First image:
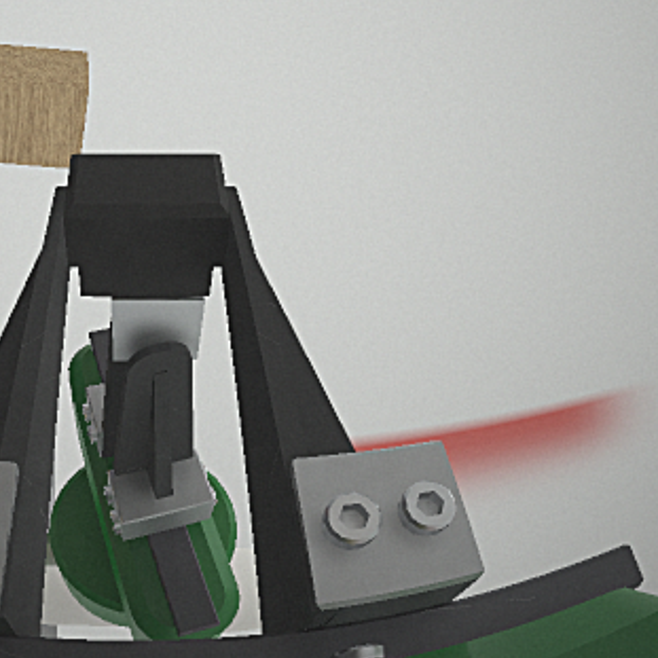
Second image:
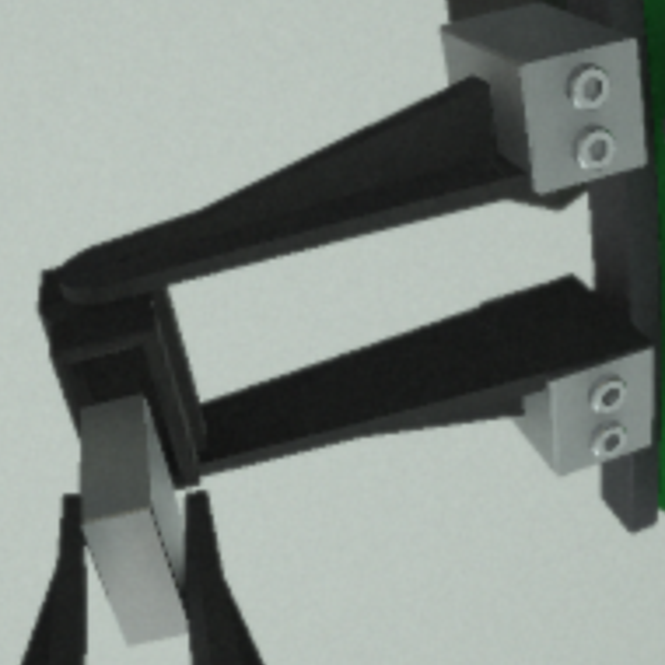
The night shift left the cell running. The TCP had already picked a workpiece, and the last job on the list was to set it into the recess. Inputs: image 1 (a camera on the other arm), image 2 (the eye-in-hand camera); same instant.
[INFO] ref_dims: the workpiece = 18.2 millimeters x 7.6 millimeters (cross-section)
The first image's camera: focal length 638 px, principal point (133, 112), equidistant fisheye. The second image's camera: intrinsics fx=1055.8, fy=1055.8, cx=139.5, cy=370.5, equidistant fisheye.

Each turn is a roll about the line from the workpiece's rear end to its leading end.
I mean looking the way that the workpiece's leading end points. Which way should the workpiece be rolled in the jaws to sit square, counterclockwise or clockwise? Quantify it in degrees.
clockwise, 15°
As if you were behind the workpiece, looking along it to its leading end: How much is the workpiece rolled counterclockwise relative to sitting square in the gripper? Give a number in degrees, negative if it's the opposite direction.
15
